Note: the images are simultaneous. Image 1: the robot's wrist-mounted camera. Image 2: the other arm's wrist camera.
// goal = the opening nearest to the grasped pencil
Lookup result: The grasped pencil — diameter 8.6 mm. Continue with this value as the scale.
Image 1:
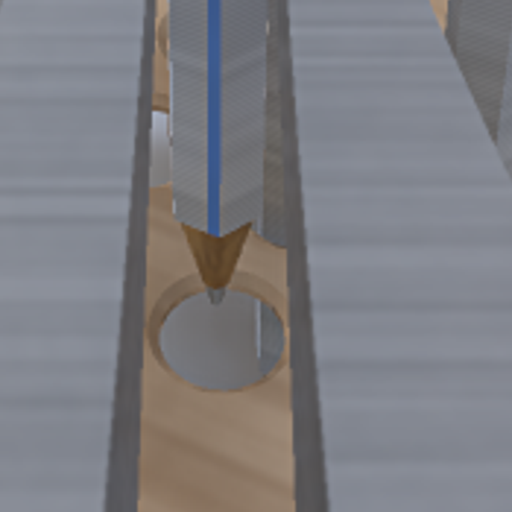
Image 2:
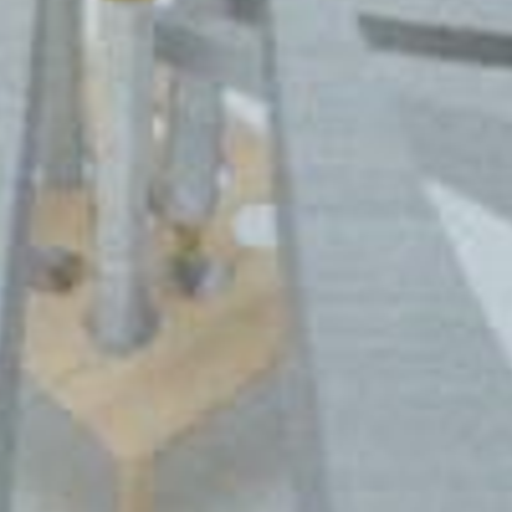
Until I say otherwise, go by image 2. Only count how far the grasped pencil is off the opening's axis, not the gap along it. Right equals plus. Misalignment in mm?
-1.1 mm

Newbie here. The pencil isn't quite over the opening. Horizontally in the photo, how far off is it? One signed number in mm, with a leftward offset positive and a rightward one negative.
+1.1 mm

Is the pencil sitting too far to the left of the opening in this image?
Yes
